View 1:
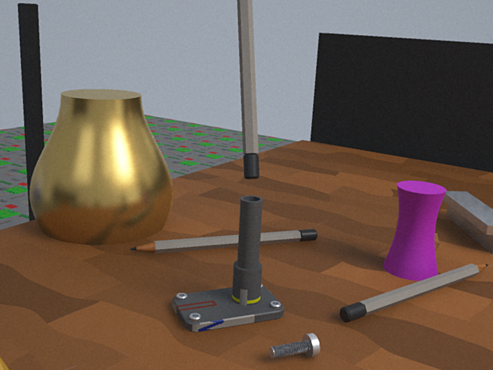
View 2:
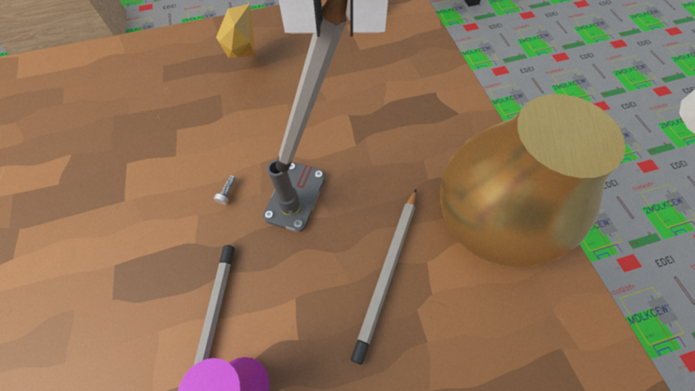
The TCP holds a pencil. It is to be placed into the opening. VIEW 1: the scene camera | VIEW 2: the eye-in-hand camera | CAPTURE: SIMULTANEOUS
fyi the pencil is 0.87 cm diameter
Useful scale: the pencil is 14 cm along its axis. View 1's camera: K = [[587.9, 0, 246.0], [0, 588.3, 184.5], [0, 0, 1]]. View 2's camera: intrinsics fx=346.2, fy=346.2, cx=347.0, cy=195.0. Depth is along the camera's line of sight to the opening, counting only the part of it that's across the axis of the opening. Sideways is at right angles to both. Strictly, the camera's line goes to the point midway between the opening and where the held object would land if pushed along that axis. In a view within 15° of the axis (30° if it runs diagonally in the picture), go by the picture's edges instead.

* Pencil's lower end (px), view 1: [251, 178]
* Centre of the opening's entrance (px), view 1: [251, 198]
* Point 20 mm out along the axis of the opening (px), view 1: [253, 163]
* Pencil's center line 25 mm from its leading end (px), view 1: [250, 134]
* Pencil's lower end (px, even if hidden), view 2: [282, 166]
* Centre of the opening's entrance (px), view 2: [276, 167]
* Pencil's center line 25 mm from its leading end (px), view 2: [288, 149]
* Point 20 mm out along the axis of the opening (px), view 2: [270, 150]
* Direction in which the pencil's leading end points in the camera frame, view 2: [-0.29, 0.30, 0.91]
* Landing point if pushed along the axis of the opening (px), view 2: [285, 173]
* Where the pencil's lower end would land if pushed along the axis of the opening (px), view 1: [250, 194]

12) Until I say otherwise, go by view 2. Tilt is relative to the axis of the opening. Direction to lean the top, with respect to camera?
Away from the camera.

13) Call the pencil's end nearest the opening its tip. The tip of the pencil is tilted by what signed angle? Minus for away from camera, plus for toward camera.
-14.6°

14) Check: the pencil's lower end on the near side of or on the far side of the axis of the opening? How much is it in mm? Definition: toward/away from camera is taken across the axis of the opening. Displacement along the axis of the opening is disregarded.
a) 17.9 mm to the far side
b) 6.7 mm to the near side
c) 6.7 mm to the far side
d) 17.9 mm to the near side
b

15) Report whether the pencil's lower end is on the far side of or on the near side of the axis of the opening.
Near side

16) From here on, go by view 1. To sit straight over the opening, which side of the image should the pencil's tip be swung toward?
Left
